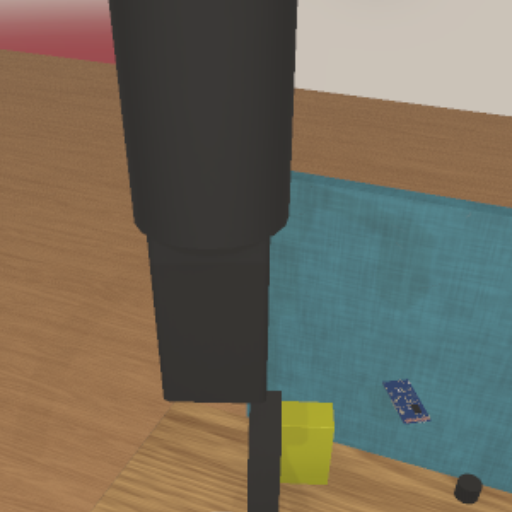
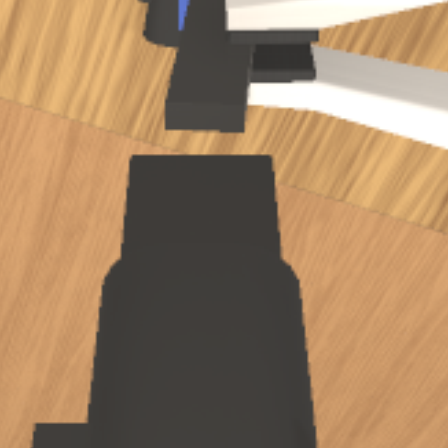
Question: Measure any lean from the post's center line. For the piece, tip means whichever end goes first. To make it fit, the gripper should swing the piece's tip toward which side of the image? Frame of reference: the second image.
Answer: Right
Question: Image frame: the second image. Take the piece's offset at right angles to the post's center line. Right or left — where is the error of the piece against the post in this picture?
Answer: Right
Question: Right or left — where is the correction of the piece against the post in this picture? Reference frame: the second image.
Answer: Left
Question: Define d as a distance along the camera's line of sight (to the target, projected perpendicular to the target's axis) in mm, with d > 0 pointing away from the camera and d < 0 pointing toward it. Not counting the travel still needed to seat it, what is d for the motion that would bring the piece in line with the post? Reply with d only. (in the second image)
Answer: -6.8
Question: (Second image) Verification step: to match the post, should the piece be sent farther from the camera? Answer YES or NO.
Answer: NO
